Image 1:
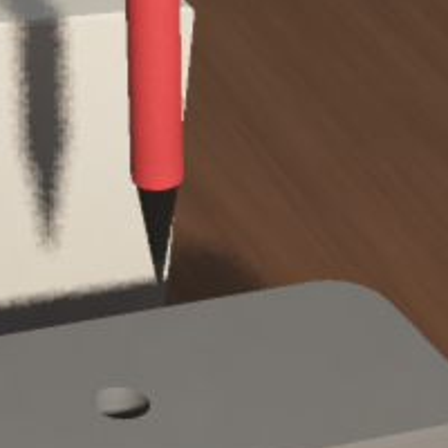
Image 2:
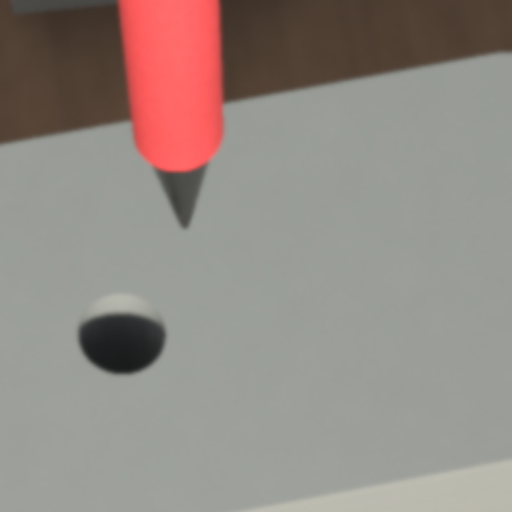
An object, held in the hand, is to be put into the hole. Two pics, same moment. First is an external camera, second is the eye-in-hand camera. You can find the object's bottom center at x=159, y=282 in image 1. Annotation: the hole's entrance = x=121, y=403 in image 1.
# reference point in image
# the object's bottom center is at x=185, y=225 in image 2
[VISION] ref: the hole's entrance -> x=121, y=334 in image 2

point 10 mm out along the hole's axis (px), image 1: x=126, y=343
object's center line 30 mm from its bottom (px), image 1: x=155, y=91
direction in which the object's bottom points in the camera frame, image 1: [0.04, 0.85, 0.53]
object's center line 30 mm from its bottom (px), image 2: x=172, y=47
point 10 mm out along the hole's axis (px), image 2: x=127, y=288
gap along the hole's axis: 18.3 mm
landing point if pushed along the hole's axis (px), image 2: x=169, y=312
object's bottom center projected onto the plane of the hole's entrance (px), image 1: x=148, y=392

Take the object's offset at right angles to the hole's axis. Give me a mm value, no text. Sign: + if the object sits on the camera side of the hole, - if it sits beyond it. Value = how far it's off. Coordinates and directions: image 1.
-3.3

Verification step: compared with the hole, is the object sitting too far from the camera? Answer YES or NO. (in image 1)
YES

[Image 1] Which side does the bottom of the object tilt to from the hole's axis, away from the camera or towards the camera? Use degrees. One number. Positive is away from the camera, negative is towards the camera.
1.8

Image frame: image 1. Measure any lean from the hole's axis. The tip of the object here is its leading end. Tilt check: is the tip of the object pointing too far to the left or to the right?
right

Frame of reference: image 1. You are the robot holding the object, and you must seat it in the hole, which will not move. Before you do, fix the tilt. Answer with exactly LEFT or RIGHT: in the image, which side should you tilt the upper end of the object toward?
RIGHT
